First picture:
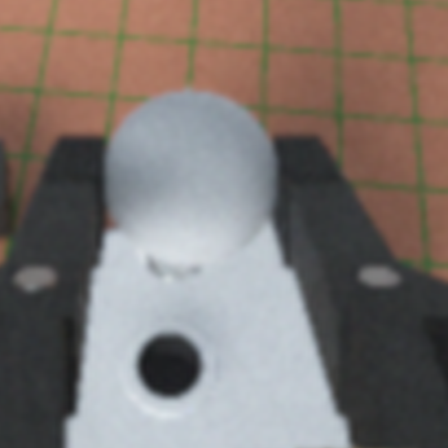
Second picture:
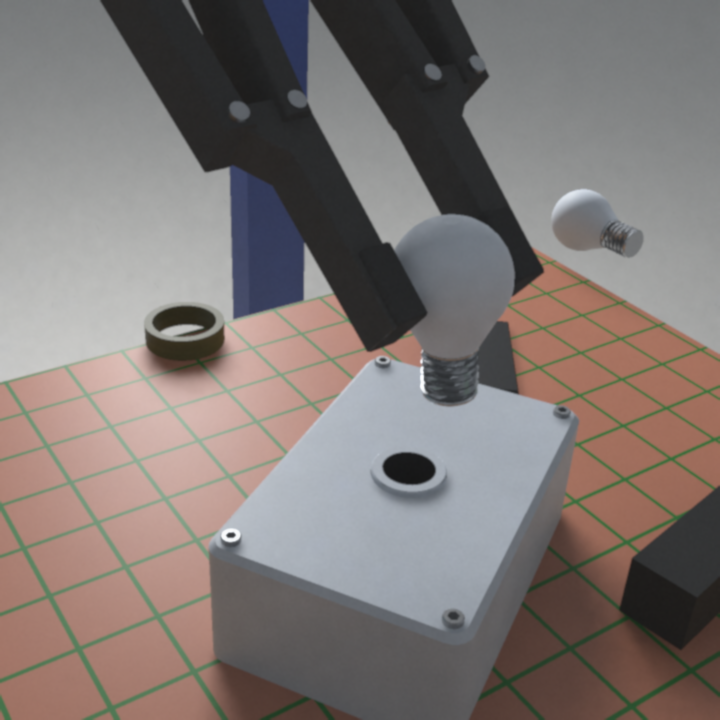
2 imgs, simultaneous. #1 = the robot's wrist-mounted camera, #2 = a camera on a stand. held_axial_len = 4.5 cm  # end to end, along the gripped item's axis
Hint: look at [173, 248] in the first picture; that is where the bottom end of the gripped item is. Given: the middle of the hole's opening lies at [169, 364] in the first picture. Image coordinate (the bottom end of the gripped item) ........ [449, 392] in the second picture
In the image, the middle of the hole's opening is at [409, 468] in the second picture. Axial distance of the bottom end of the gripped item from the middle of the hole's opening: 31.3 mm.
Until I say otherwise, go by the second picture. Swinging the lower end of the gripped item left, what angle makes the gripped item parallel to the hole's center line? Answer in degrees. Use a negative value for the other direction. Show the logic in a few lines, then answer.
Lower end at [449, 392]
30 mm back along its center line: [450, 282]
If it were straight, that would be at [461, 282]
The difference has a component of 10.8 px left
At about 4.41 px/mm, that's 10.8 / 4.41 = 2.4 mm
Its back end leans asin(2.4 / 30) = 5° that way, so its lower end points right
Answer: 5
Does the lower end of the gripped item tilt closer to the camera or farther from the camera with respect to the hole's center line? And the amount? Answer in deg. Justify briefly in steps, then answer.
If it were straight, the gripped item would be seen about 57° from end-on
It's seen about 56° from end-on
Its back end leans 57 - 56 = 1° closer to the camera, so its lower end points farther from the camera
Answer: farther, 1°
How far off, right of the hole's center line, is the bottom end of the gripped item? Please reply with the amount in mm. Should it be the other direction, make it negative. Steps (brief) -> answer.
Lower end at [449, 392], hole at [409, 468]
Gap along the axis ≈ 31.3 mm
Pushed straight in, it lands at [438, 492]
Its miss has a component of 31.6 px right
Scale that way ≈ 3.8 px/mm
Offset = 31.6 / 3.8 = 8.3 mm
Answer: 8.3
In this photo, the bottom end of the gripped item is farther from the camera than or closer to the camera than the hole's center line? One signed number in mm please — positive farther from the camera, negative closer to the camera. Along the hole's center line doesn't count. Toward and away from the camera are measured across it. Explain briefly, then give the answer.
The second picture: lower end at [449, 392], hole at [409, 468]
The first picture: lower end at [173, 248], hole at [169, 364]
Let g be the gap along the axis, d the offset away from the second picture's camera, and s the offset to the right in the second picture
s ≈ 8.3 mm
In the second picture it looks 19.3 mm out along the axis: 0.79 g + 0.61 d - 0.01 s = 19.3
In the first picture it looks 21.2 mm out along the axis: 0.31 g - 0.71 d + 0.63 s = 21.2
Solving: g = 31.3 mm, d = -8.8 mm
Answer: -8.8
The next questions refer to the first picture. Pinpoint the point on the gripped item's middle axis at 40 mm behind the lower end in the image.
[196, 153]
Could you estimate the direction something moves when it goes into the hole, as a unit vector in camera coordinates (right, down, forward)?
[0.00, 0.59, 0.81]
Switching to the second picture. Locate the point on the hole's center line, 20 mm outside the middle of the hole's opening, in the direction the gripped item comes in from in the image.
[414, 406]
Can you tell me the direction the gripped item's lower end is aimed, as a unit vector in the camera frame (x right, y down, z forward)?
[0.04, 0.85, 0.53]
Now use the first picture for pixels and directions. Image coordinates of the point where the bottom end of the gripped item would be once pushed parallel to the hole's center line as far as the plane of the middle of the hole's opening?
[170, 308]
